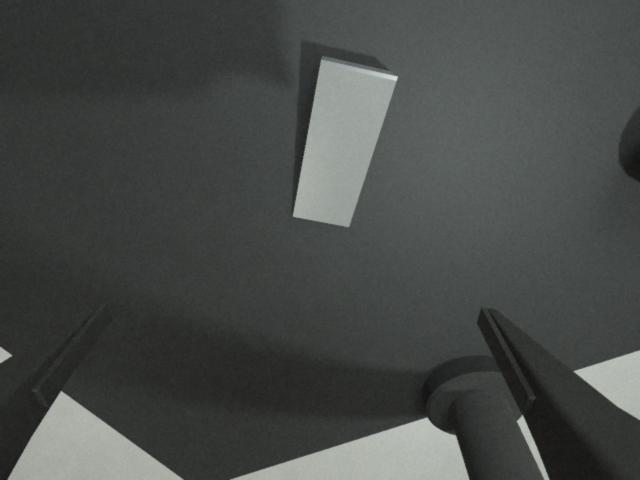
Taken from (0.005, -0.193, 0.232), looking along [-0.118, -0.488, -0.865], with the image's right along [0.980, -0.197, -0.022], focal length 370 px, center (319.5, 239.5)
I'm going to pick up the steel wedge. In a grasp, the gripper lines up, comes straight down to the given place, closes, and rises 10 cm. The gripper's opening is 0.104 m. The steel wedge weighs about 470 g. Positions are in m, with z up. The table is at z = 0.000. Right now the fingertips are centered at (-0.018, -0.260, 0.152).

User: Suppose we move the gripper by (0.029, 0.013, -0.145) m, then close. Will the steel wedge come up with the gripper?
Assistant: Yes

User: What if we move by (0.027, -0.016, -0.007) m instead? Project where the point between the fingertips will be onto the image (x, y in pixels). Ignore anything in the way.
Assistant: (391, 324)

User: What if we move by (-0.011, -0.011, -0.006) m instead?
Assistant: (267, 331)

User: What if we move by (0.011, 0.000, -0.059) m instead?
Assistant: (329, 214)
